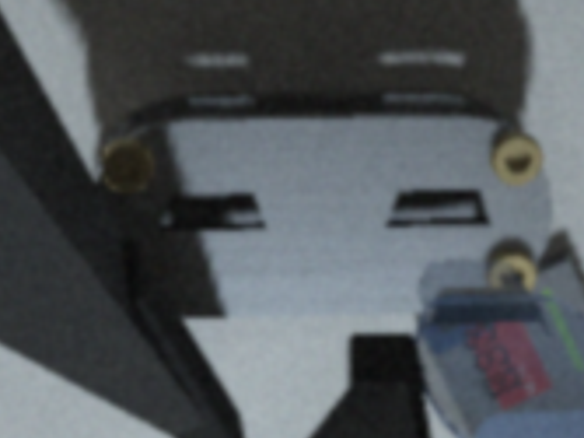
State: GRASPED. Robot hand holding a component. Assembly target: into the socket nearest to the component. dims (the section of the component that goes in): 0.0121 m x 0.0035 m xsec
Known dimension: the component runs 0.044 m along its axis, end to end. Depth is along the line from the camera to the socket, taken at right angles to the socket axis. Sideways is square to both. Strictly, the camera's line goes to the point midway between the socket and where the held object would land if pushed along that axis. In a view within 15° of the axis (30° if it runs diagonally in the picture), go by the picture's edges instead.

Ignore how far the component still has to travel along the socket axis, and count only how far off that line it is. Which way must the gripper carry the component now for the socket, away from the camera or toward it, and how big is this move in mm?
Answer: Toward the camera, 1.6 mm.

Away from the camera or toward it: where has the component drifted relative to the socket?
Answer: Away from it

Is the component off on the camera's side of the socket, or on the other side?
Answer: the other side

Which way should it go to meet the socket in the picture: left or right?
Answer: Right
